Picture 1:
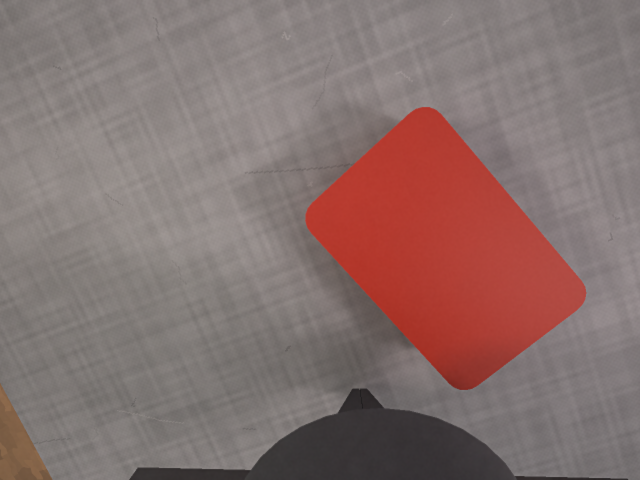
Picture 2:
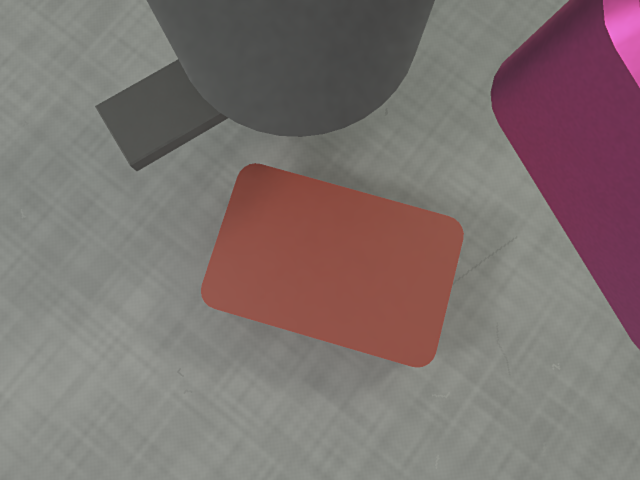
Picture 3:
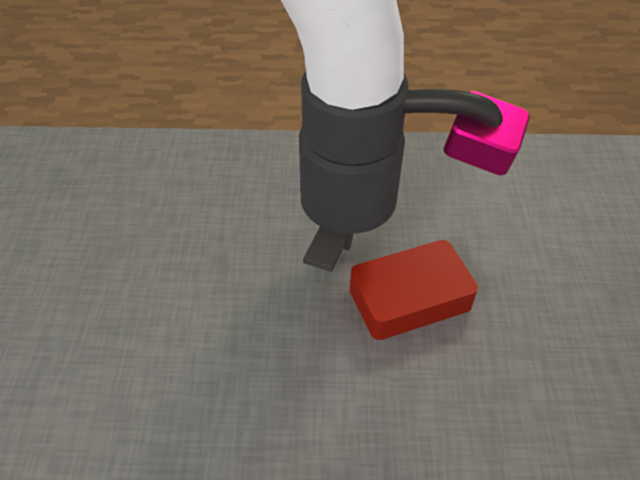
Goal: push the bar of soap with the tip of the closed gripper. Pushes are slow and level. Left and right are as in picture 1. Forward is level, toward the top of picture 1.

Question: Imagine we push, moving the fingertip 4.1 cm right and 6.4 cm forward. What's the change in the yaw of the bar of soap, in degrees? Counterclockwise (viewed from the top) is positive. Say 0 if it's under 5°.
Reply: 46
